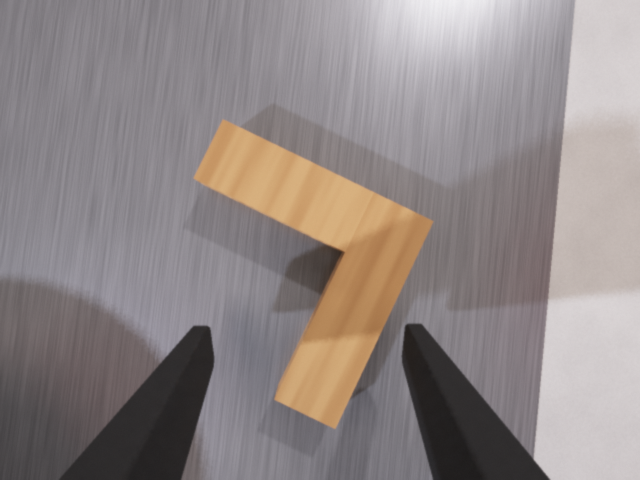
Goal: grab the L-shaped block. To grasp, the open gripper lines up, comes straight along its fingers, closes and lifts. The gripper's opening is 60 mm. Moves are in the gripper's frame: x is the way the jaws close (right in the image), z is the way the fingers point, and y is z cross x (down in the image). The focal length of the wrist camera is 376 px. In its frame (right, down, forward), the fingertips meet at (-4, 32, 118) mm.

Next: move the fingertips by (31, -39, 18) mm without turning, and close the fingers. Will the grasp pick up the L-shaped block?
No.
